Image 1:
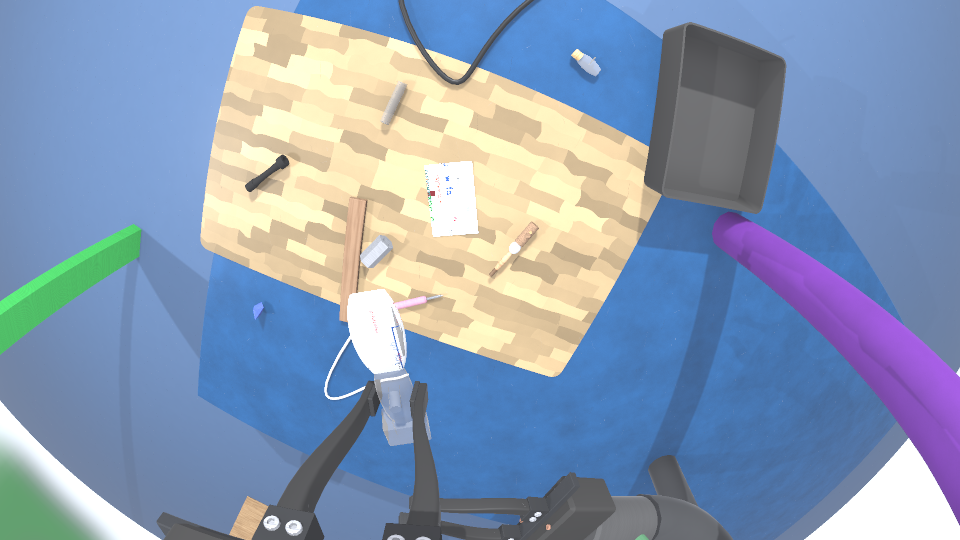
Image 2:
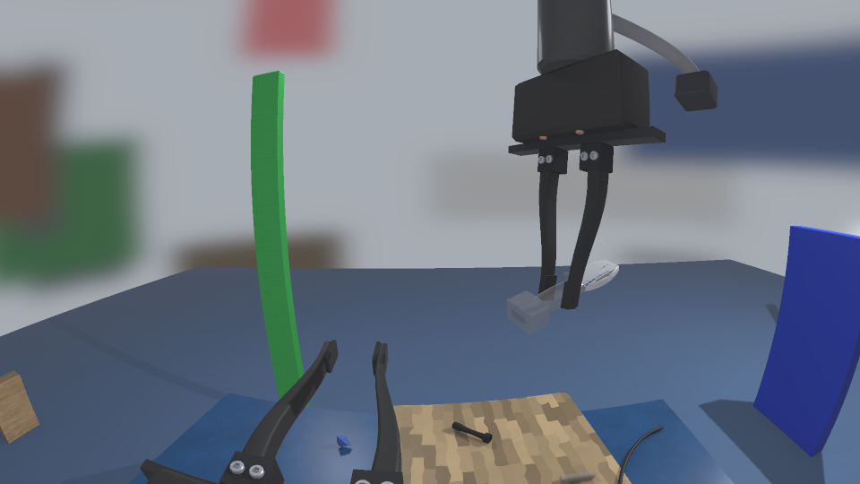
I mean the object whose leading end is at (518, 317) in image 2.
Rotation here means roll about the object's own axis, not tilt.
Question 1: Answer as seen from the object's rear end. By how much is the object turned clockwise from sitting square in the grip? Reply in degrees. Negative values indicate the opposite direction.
-13
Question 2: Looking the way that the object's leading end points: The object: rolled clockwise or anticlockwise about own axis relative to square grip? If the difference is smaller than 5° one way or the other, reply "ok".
anticlockwise
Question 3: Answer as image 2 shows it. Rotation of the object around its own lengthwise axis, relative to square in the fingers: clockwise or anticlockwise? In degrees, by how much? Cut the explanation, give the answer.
clockwise, 13°
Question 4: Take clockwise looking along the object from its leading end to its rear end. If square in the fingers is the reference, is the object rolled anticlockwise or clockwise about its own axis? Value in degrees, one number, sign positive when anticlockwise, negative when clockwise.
-13
